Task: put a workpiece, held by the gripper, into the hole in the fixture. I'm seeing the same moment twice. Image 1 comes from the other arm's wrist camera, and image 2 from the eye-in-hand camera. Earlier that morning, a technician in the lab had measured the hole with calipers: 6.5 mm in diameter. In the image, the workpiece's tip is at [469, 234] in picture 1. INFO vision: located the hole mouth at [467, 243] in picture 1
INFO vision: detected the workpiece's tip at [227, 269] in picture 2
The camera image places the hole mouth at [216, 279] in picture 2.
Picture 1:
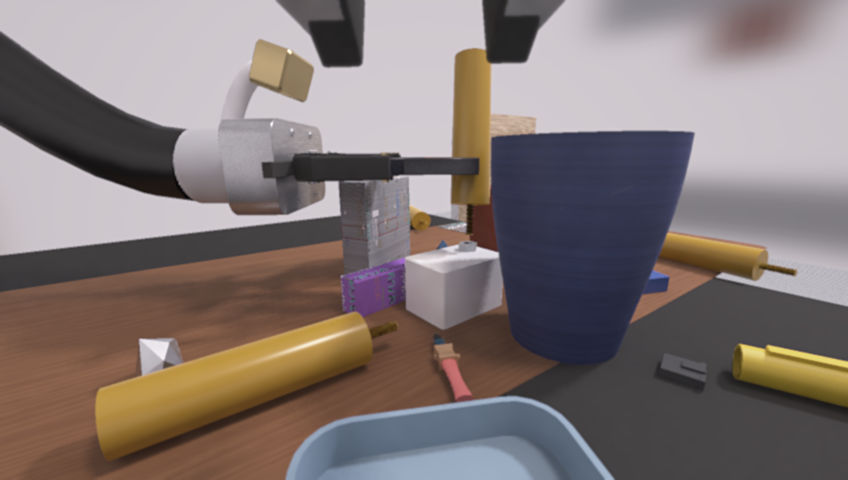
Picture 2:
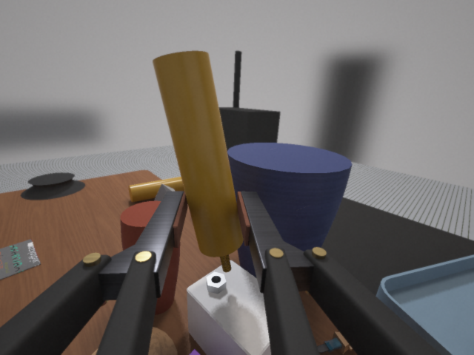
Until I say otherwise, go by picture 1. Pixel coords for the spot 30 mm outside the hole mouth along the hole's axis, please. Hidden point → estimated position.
[468, 202]
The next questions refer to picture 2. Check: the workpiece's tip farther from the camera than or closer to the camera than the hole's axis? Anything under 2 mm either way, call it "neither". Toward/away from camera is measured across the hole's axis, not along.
neither
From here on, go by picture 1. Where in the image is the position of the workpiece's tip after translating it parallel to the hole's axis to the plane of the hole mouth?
[468, 245]
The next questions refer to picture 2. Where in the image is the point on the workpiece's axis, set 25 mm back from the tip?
[220, 237]
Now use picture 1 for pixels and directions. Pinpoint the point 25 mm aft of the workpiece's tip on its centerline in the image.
[469, 199]
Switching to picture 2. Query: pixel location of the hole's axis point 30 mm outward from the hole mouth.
[216, 241]
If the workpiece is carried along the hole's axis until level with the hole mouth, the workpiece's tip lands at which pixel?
[226, 278]
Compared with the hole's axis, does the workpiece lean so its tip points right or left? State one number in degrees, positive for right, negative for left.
11.7
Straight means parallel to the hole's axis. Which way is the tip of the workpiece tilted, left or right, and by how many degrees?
Right, 11.7 degrees
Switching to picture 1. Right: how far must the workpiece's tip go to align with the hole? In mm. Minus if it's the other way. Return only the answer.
-0.8
